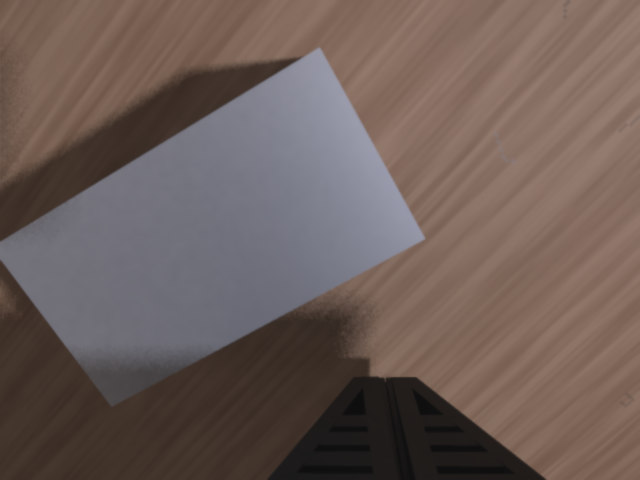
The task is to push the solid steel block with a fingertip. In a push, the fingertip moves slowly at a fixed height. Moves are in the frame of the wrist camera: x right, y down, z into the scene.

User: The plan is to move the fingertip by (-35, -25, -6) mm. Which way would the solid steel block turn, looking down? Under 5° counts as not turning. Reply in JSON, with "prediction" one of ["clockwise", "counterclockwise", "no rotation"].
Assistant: {"prediction": "clockwise"}
